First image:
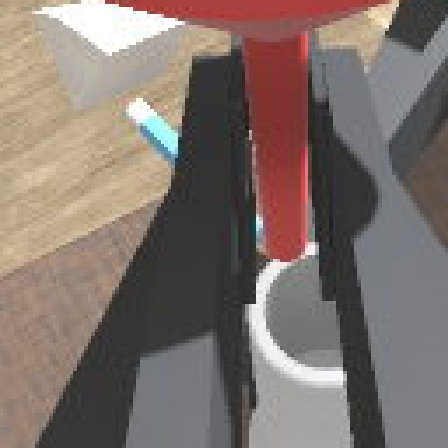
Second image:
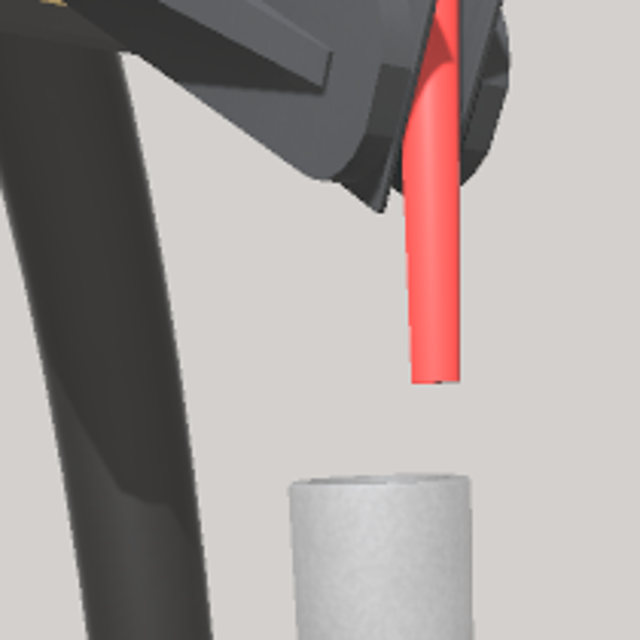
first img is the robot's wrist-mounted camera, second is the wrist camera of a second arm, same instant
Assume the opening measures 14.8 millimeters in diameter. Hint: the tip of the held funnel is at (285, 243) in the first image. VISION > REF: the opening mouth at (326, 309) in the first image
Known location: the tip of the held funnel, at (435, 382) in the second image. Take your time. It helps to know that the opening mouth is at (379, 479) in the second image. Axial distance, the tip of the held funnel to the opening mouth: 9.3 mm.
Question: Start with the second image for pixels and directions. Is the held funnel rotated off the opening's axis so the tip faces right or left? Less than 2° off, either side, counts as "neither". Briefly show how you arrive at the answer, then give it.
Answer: Tip at (435, 382)
20 mm back along its center line: (430, 161)
If it were straight, that would be at (430, 161)
The difference has a component of 0.0 px left
At about 10.6 px/mm, that's 0.0 / 10.6 = 0.0 mm
Its rear end leans asin(0.0 / 20) = 0° that way
So: neither

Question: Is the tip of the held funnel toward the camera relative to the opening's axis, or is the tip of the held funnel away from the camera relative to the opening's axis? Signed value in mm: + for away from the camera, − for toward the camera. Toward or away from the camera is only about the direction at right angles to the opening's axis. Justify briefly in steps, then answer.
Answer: The second image: tip at (435, 382), opening at (379, 479)
The first image: tip at (285, 243), opening at (326, 309)
Let g be the gap along the axis, d the offset away from the second image's camera, and s the offset to the right in the second image
s ≈ 6.0 mm
In the second image it looks 9.2 mm out along the axis: 1.0 g + 0.05 d = 9.2
In the first image it looks 7.3 mm out along the axis: 0.42 g - 0.77 d + 0.47 s = 7.3
Solving: g = 9.2 mm, d = -0.8 mm
So: -0.8

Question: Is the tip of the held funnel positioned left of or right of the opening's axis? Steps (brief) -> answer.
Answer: Tip at (435, 382), opening at (379, 479)
Gap along the axis ≈ 9.3 mm
Pushed straight in, it lands at (437, 477)
Its miss has a component of 58.3 px right
Scale that way ≈ 9.79 px/mm
Offset = 58.3 / 9.79 = 6.0 mm
So: right

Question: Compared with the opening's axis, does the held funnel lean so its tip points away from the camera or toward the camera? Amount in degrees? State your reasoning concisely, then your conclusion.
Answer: Tip at (435, 382)
20 mm back along its center line: (430, 161)
If it were straight, that would be at (430, 161)
The difference has a component of 0.0 px away from the camera
At about 2.65 px/mm, that's 0.0 / 2.65 = 0.0 mm
Its rear end leans asin(0.0 / 20) = 0° that way
So: 0°
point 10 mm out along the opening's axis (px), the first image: (327, 270)
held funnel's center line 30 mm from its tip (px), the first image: (277, 89)
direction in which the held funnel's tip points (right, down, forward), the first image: [0.04, 0.61, 0.79]
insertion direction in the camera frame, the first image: [0.04, 0.61, 0.79]
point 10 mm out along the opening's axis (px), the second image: (375, 377)
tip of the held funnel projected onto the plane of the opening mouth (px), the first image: (287, 280)
